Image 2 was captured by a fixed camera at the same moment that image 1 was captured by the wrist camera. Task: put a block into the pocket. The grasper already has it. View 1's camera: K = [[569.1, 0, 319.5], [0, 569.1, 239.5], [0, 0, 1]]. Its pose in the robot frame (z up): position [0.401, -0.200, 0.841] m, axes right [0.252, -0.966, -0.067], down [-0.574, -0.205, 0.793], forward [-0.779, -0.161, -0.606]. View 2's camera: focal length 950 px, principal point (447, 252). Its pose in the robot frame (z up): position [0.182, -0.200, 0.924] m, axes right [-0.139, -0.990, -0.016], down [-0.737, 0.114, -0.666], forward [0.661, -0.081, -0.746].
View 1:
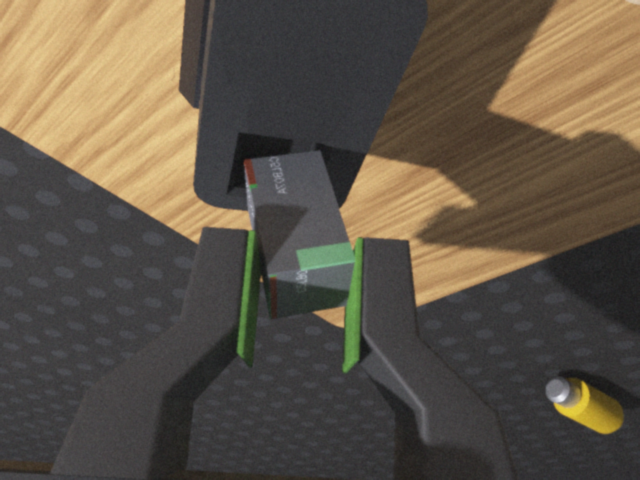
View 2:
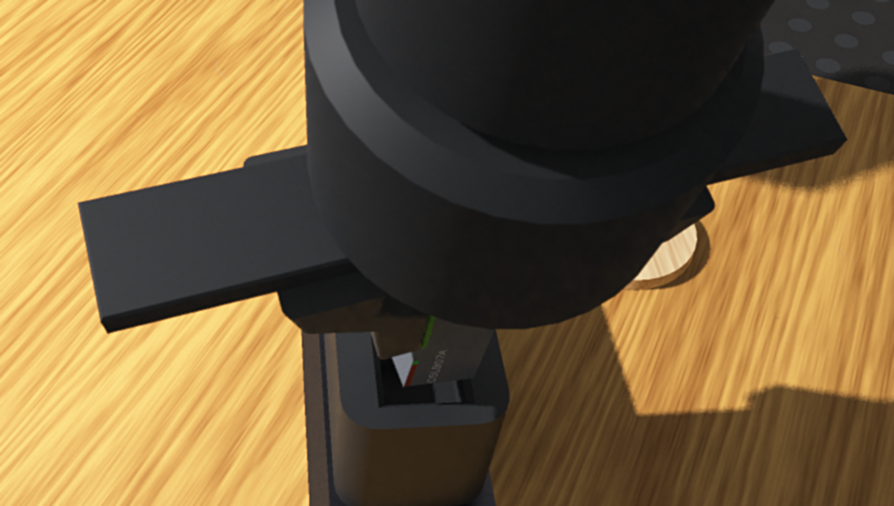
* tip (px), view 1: (282, 180)
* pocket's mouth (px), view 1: (277, 171)
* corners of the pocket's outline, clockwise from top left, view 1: (244, 138), (325, 149), (306, 200), (233, 191)
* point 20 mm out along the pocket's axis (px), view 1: (280, 241)
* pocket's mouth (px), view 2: (421, 365)
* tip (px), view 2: (426, 353)
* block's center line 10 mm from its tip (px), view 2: (437, 323)
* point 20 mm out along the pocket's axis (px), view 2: (431, 309)
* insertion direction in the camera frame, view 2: [-0.12, 0.68, 0.73]
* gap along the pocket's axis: 3.5 mm
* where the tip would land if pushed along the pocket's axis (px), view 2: (424, 362)
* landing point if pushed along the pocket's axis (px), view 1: (282, 169)

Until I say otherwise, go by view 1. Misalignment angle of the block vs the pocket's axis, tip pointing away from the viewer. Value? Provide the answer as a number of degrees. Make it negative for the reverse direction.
2

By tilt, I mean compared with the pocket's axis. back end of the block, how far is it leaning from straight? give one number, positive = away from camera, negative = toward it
-2°

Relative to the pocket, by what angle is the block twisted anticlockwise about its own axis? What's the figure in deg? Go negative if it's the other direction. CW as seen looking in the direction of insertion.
11

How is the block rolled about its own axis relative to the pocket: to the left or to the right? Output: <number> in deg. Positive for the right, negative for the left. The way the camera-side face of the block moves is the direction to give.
-11

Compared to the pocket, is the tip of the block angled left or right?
Left.

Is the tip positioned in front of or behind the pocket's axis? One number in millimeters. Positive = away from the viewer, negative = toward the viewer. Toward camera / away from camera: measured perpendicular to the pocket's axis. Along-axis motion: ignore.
-0.6

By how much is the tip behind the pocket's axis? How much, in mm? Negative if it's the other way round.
-0.6

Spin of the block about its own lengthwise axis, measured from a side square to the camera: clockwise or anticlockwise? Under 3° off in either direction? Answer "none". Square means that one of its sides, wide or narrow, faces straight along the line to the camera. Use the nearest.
clockwise
